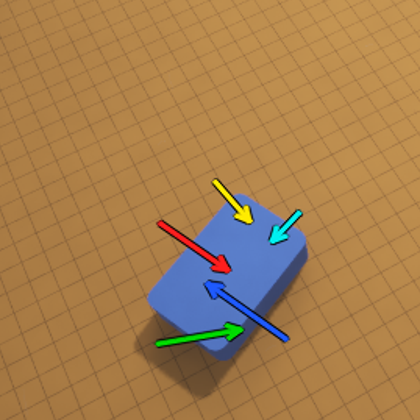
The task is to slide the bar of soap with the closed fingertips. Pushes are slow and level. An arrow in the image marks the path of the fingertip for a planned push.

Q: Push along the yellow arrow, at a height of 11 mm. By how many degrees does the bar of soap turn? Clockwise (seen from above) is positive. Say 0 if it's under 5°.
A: 16
